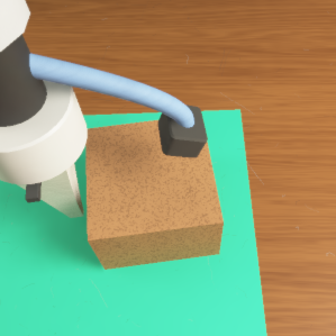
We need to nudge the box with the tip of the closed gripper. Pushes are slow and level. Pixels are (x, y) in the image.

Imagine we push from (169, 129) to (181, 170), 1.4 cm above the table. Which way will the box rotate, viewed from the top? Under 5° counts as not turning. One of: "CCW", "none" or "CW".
CW
